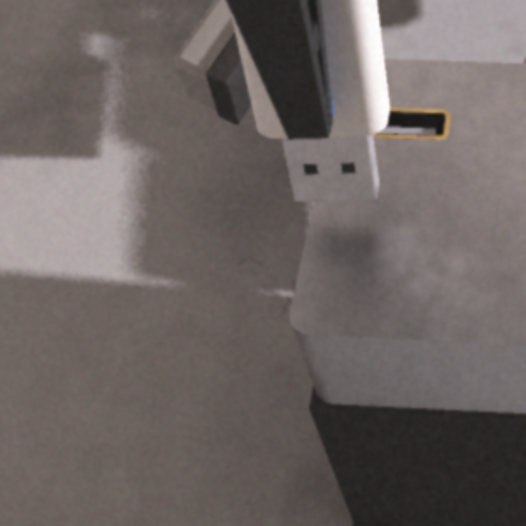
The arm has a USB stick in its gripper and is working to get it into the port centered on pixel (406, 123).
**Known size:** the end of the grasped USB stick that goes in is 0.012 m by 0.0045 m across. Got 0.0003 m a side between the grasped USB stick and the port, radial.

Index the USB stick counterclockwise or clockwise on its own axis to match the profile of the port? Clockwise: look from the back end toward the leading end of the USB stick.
clockwise

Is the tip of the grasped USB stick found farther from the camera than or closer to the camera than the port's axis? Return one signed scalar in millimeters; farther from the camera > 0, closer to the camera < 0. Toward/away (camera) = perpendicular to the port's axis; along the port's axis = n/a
-17.6

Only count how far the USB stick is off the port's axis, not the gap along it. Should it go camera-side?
No.

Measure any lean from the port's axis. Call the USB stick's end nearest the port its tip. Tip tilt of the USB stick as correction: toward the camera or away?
As correction, the tip should be tilted 15° away from the camera.

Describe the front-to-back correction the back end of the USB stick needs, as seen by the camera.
Leaning toward the camera

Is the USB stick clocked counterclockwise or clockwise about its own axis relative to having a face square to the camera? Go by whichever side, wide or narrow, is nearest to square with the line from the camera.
clockwise
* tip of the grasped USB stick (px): (337, 192)
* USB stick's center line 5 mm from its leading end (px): (332, 163)
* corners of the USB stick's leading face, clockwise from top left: (298, 185), (379, 182), (376, 200), (294, 202)
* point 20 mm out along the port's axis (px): (393, 25)
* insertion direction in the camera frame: [0.01, 0.56, 0.83]
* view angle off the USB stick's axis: 56°
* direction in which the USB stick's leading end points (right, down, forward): [0.03, 0.75, 0.66]
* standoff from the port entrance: 6.0 mm
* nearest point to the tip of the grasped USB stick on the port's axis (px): (402, 96)
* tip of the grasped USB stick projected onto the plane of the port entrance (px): (343, 218)
